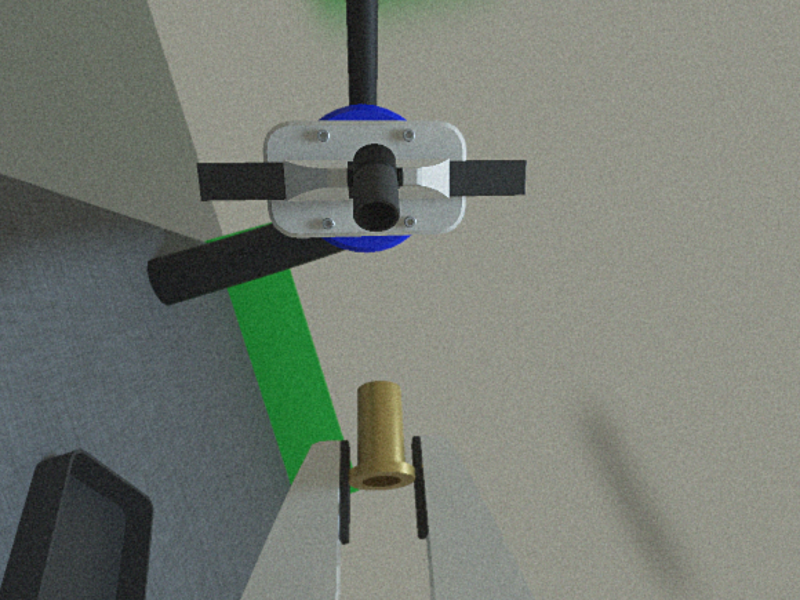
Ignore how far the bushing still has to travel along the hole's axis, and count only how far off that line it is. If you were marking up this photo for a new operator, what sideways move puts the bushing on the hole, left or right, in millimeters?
Right, 0.9 mm
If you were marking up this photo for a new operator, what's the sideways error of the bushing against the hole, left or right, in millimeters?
Left, 0.9 mm
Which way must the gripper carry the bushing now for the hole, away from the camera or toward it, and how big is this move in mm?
Toward the camera, 8.6 mm.
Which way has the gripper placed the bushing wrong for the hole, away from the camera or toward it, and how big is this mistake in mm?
Away from the camera, 8.6 mm.
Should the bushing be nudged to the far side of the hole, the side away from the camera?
No
